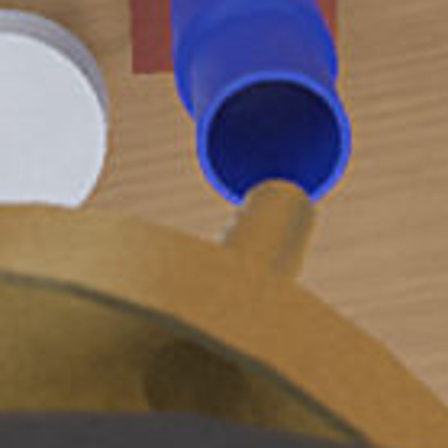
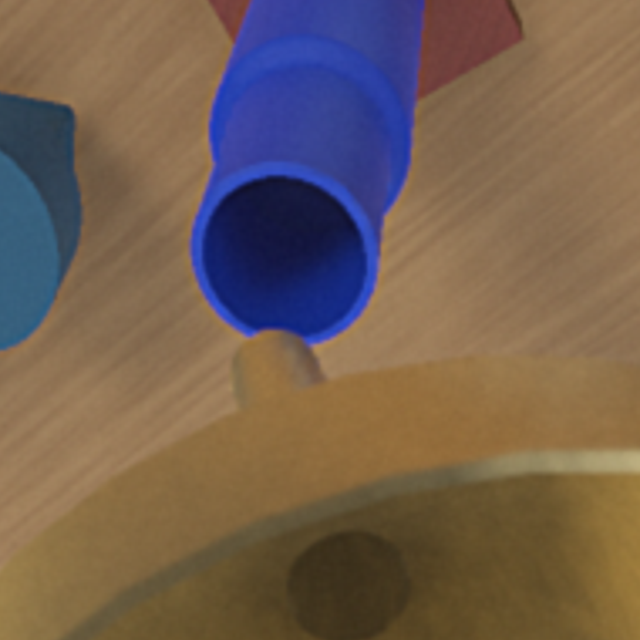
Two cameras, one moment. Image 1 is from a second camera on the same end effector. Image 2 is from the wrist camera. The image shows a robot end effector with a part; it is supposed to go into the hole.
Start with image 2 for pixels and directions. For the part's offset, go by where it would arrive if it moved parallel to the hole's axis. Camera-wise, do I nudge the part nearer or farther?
farther

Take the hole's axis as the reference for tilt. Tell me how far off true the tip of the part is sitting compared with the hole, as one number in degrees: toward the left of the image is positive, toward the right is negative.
11°

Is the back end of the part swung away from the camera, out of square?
No

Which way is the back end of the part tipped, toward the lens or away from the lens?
Toward the lens

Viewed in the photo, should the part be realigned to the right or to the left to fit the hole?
Left

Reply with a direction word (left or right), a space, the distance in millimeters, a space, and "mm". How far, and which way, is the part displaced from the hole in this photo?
right 1.5 mm
